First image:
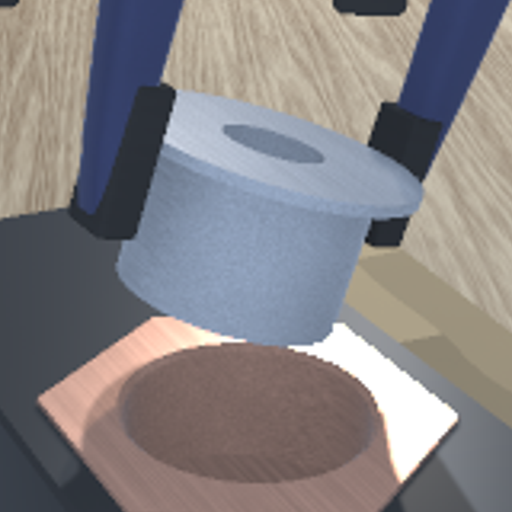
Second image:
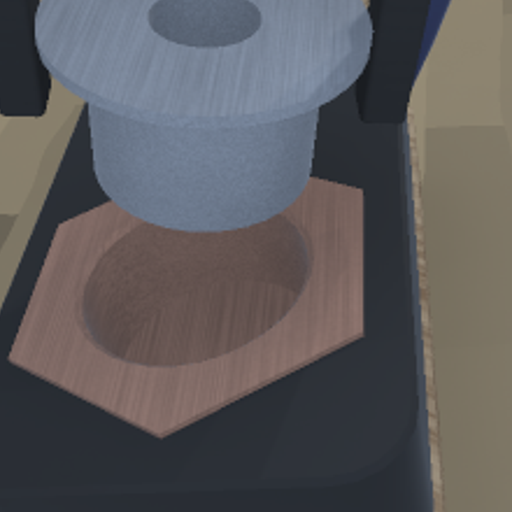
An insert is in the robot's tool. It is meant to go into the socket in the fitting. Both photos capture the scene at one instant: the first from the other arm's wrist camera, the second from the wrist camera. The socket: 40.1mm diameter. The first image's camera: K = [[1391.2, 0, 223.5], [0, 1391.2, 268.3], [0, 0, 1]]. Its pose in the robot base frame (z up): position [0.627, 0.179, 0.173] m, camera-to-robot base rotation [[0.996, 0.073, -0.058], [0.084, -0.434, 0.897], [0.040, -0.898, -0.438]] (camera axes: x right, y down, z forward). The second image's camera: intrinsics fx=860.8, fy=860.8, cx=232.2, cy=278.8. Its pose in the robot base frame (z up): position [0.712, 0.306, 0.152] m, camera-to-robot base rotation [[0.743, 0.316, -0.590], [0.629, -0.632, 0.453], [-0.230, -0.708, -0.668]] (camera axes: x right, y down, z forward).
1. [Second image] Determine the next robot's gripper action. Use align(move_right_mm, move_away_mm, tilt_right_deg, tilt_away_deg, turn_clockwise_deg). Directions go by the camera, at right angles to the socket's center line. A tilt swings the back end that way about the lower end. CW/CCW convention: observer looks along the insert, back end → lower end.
align(-8.1, -12.6, -14, 7, 0)
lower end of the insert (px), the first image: (225, 294)
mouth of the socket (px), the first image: (248, 407)
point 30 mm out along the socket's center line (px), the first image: (257, 236)
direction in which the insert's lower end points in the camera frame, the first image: [-0.28, 0.91, 0.32]
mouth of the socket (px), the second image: (191, 271)
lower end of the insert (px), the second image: (203, 158)
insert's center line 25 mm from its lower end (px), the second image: (204, 27)
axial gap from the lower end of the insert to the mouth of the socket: 12.7 mm
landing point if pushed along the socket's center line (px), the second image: (220, 213)
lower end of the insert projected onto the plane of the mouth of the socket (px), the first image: (222, 361)
